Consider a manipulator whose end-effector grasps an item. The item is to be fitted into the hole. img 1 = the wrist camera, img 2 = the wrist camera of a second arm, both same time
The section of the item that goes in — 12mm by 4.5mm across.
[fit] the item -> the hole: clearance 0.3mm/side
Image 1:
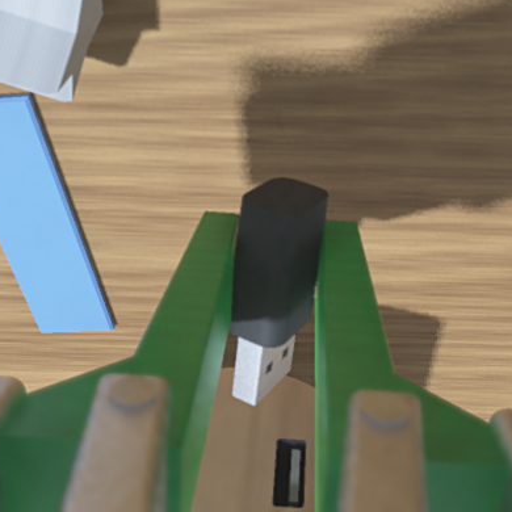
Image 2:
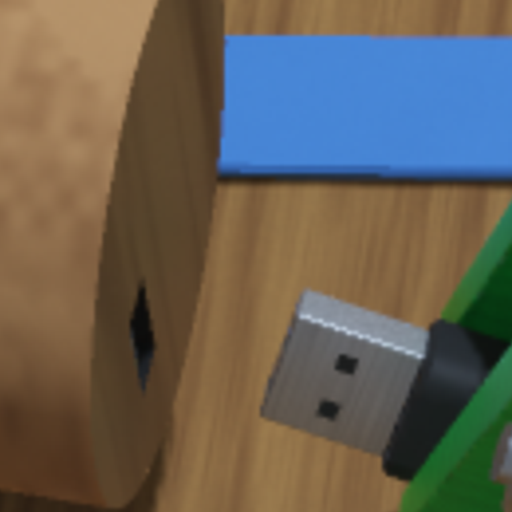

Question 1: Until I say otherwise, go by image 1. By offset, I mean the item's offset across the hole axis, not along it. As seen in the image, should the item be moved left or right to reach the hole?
Right
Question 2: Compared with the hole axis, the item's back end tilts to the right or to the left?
Right
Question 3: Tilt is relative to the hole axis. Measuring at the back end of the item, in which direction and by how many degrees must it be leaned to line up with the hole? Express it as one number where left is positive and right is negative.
+3°
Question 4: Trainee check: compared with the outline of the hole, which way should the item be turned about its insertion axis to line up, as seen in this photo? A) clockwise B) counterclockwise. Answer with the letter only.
B
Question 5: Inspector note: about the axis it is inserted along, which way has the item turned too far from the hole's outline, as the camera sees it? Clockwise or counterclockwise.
clockwise
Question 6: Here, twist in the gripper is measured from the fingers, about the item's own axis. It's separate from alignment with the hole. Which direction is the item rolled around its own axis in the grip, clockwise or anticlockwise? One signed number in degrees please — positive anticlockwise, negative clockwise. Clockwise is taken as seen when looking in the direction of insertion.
-28
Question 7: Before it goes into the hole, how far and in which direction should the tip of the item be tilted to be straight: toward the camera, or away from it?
14° away from the camera
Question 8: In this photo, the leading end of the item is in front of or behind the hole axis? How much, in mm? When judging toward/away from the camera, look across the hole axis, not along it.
10 mm behind
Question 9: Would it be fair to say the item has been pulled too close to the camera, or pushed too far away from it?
pushed
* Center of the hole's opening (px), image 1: [289, 471]
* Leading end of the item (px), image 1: [262, 383]
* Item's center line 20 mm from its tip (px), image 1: [275, 280]
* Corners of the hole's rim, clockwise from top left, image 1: [276, 438], [306, 440], [304, 508], [271, 506]
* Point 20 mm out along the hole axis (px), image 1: [296, 397]
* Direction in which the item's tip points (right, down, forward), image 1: [-0.13, 0.91, 0.39]
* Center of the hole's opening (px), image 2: [142, 337]
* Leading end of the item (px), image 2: [280, 352]
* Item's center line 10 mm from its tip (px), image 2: [386, 388]
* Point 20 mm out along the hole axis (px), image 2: [370, 374]
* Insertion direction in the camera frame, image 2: [-0.98, -0.17, 0.09]
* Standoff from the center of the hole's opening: 10 mm
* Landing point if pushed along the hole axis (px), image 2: [166, 334]
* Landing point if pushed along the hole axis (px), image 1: [260, 420]
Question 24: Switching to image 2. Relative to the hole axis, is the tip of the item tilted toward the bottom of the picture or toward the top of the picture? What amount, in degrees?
9° up
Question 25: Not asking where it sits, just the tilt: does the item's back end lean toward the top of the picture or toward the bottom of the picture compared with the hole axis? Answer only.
Down
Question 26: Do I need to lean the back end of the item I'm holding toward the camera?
Yes.
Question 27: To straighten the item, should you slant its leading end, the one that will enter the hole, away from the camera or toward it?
away
